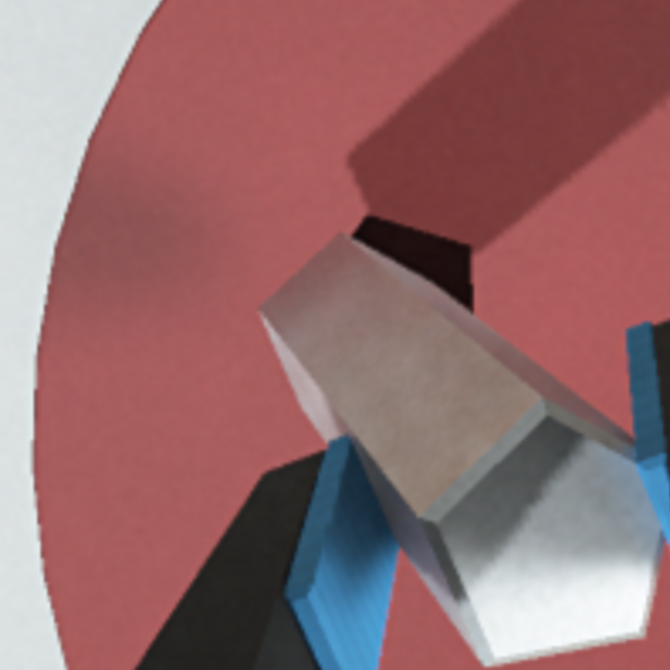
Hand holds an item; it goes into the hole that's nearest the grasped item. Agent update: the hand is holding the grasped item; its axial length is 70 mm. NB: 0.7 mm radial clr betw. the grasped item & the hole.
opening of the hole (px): (398, 298)
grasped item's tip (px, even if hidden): (347, 322)
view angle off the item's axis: 15.6°
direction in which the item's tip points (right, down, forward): [-0.24, -0.02, 0.97]
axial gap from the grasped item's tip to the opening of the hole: 20.0 mm
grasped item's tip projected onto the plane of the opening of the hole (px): (367, 258)
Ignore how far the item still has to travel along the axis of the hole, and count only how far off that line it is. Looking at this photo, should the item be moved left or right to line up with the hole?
It should be moved right.
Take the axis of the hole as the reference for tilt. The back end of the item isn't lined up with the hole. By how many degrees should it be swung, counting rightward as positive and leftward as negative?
-14.1°
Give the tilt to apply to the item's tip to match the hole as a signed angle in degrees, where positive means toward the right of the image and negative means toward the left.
+14.1°
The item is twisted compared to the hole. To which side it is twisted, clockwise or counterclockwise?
Clockwise
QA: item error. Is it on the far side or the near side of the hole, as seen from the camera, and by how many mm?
Near side, 3.4 mm
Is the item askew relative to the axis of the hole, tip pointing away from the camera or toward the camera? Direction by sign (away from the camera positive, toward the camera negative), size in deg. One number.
12.6
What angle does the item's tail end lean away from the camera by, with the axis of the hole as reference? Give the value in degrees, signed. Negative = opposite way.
-12.6
